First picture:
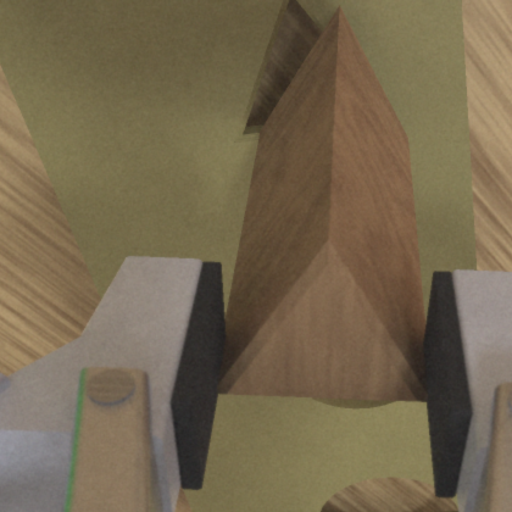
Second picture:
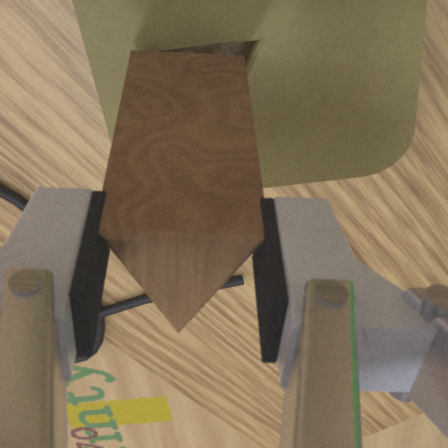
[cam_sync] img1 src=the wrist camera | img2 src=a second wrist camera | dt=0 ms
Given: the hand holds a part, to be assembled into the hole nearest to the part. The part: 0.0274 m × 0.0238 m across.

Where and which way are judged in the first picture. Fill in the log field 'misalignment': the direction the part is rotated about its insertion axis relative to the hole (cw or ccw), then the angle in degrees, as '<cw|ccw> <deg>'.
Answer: cw 11
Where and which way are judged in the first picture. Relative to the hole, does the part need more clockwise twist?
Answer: No.
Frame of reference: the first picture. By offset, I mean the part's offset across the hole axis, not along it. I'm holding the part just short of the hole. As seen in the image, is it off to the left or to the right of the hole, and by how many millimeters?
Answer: To the right, 5.1 mm
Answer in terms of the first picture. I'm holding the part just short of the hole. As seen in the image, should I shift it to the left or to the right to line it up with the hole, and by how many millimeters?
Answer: To the left, 5.1 mm
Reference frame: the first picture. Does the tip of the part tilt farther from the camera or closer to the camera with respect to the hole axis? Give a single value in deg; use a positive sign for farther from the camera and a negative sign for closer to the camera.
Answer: 0
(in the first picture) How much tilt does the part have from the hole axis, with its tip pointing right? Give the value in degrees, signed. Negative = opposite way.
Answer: 0
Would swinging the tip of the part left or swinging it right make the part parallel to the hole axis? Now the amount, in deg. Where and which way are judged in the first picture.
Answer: 0 degrees
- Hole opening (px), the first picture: (307, 86)
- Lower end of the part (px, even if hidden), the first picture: (336, 91)
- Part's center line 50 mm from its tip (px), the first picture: (328, 253)
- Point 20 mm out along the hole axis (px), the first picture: (302, 139)
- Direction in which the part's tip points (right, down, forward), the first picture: [0.00, -0.66, 0.76]
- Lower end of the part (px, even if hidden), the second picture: (186, 81)
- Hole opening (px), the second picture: (207, 79)
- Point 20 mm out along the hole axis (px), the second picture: (207, 119)
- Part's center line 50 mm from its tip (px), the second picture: (183, 198)
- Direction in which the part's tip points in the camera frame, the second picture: [-0.01, -0.65, 0.76]
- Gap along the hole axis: 1.2 mm
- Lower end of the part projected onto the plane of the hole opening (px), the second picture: (186, 78)
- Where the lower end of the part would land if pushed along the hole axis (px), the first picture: (336, 88)
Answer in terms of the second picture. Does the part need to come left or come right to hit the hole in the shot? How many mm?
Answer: Right, 5.1 mm
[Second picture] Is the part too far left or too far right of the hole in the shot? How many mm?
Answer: Left, 5.1 mm
